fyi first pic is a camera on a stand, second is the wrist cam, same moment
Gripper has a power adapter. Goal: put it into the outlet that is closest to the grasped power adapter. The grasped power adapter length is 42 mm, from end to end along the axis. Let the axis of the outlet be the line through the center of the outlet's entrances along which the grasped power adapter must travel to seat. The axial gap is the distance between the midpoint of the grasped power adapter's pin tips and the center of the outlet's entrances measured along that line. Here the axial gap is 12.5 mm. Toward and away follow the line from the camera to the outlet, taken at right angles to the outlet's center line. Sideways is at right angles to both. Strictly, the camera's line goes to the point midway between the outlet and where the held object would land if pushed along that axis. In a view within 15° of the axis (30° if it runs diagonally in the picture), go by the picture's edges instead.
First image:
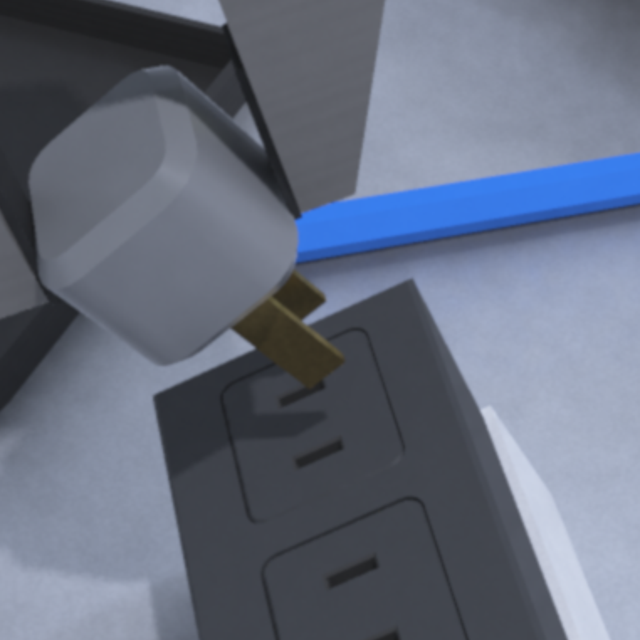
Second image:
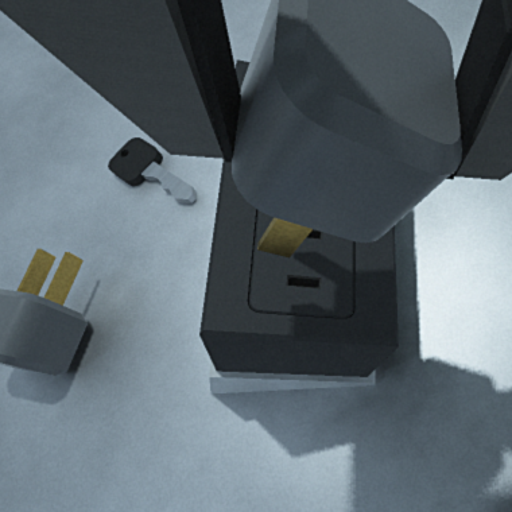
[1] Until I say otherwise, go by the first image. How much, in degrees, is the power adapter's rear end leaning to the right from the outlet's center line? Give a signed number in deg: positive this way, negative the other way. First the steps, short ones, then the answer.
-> Leading end at (318,342)
30 mm back along its center line: (164,218)
If it were straight, that would be at (224,180)
The difference has a component of 71.3 px to the left
At about 8.16 px/mm, that's 71.3 / 8.16 = 8.7 mm
Its rear end leans asin(8.7 / 30) = 17° that way, so its leading end points to the right
Answer: -17
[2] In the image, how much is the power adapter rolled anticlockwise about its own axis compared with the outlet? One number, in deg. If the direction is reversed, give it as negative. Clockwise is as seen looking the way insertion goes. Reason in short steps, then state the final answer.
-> Across its leading end, its midline runs from (301,355) to (336,328)
Matched to the outlet, that would run from (301,355) to (336,328)
So it's rolled about 0°
Answer: 0
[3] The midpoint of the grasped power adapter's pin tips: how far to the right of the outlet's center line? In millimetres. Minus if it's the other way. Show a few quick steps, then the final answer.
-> Leading end at (318,342), outlet at (308,422)
Gap along the axis ≈ 12.5 mm
Pushed straight in, it lands at (353,401)
Its miss has a component of 48.8 px to the right
Scale that way ≈ 7.2 px/mm
Offset = 48.8 / 7.2 = 6.8 mm
Answer: 6.8
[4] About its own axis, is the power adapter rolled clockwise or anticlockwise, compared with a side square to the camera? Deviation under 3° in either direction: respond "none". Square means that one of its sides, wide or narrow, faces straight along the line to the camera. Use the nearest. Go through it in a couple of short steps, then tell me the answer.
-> Across its leading end, its midline runs from (301,355) to (336,328)
Square to the camera, that would run from (304,360) to (333,323)
So it's rolled about 22° clockwise
Answer: Clockwise
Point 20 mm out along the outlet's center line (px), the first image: (249,326)
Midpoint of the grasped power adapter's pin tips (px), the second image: (275,223)
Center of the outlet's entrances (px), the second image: (305,256)
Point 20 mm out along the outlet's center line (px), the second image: (314,205)
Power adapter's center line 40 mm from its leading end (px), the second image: (380,61)
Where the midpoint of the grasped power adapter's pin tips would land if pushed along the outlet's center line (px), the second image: (274,253)
